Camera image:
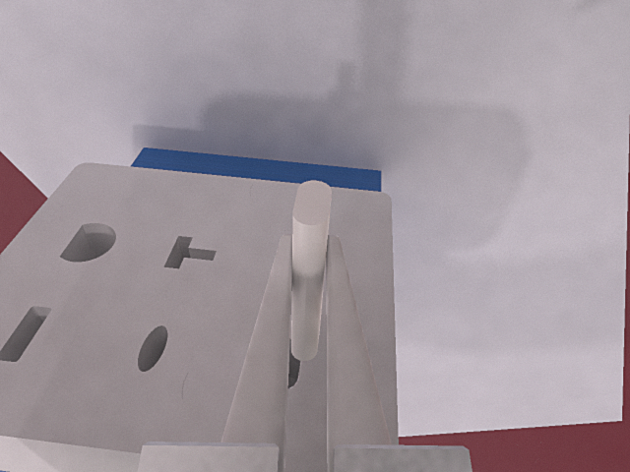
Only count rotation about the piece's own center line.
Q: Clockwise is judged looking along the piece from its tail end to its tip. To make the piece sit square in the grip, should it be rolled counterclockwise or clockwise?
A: Counterclockwise
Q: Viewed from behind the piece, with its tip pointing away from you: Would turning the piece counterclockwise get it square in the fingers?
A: Yes
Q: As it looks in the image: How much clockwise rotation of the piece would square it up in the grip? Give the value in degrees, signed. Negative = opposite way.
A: -6
